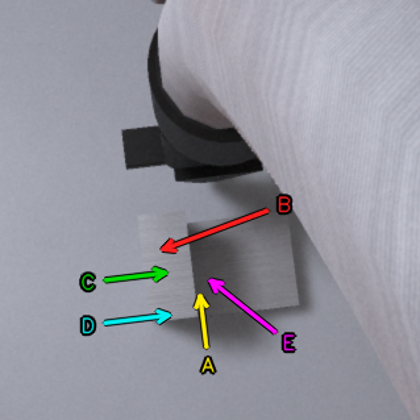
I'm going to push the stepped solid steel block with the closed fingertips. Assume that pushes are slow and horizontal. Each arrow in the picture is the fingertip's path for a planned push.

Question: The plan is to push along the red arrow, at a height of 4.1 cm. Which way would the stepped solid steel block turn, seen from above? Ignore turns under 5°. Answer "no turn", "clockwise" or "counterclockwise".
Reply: counterclockwise
